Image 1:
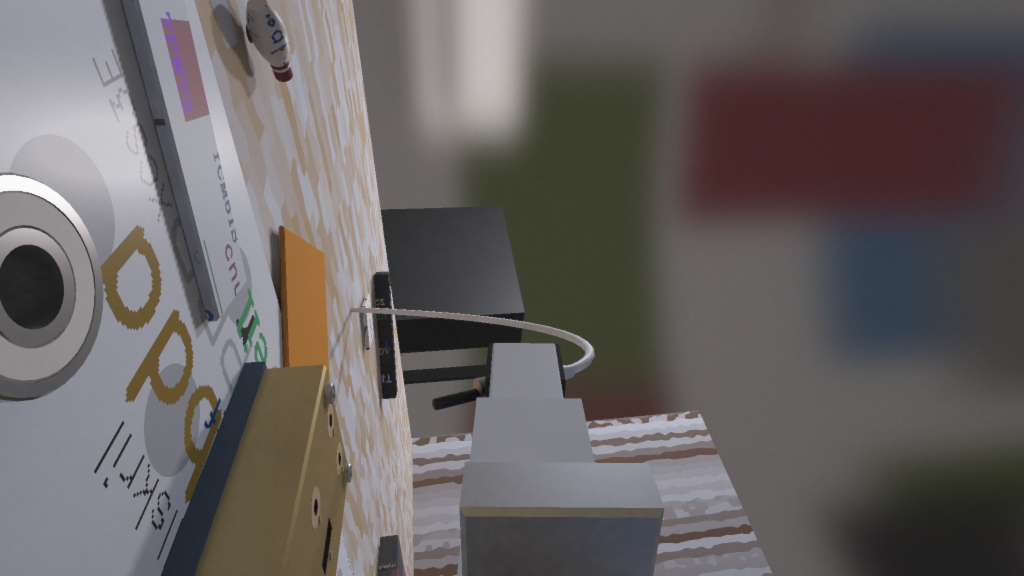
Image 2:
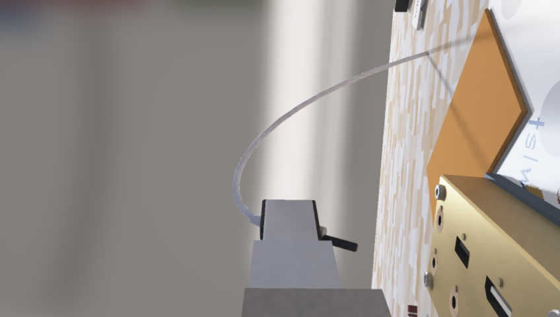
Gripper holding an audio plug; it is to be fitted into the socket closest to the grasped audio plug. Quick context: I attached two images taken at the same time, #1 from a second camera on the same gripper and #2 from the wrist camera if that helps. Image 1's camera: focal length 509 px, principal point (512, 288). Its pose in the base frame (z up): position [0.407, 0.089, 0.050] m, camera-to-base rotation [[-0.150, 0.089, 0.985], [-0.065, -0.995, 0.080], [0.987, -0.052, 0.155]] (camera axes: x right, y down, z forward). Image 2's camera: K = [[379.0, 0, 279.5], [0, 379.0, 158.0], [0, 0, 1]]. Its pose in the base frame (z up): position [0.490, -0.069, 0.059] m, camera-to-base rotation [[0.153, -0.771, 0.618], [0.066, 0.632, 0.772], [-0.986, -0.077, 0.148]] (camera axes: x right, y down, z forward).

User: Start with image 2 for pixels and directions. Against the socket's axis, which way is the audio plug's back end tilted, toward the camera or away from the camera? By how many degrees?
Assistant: 12° away
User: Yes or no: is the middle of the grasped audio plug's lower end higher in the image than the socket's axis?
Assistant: Yes
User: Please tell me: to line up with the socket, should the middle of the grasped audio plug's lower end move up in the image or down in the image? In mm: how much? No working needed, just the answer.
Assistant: 2 mm down
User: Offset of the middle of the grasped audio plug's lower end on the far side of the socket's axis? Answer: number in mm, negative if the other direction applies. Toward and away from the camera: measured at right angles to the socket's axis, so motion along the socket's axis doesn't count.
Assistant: 3
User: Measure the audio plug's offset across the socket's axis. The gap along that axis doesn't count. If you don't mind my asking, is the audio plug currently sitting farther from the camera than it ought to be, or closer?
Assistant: farther
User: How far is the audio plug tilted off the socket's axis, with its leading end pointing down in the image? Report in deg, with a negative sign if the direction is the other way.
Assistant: 9
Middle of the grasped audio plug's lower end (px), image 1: (433, 404)
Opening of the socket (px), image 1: (330, 420)
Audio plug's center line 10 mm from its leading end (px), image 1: (465, 396)
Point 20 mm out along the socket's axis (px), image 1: (405, 413)
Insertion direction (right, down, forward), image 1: [-0.99, 0.05, -0.15]
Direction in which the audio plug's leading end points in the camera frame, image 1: [-0.91, 0.15, -0.40]
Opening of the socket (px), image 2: (433, 262)
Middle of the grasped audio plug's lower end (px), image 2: (357, 248)
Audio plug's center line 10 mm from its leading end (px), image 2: (332, 241)
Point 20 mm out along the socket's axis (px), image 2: (378, 256)
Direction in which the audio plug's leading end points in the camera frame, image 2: [0.91, 0.18, -0.38]
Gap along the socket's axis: 28 mm
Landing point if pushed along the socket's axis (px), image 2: (432, 256)
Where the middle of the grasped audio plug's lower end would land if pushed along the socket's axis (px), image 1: (332, 413)
